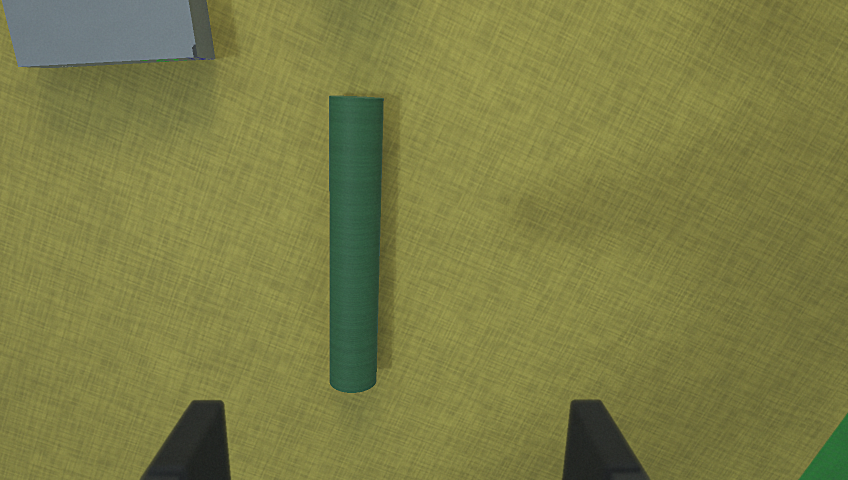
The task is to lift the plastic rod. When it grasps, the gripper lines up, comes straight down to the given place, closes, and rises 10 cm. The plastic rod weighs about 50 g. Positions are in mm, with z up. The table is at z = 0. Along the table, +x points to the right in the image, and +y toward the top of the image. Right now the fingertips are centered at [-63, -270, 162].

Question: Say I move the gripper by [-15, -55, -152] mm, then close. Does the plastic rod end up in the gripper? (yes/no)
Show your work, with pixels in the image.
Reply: Open fingertips: [304, 347] and [436, 347]
Their height above the table: 9 mm
Way in: clear.
The fingers overlap it by 14 mm from their tips.
Width at the pads: 23 mm
Once gripped, the pads press on it head-on.
Weight: about 50 g
Center of mass: [354, 249], 51 mm horizontally from the middle of where it's gripped
The pads can hold that.
Answer: yes

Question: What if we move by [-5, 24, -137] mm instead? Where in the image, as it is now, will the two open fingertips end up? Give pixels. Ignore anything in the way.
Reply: [312, 192] and [464, 194]

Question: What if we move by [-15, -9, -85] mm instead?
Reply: [262, 317] and [448, 318]

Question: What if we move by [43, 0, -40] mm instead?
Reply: [442, 353] and [680, 354]

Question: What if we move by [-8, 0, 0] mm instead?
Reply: [184, 459] and [520, 457]
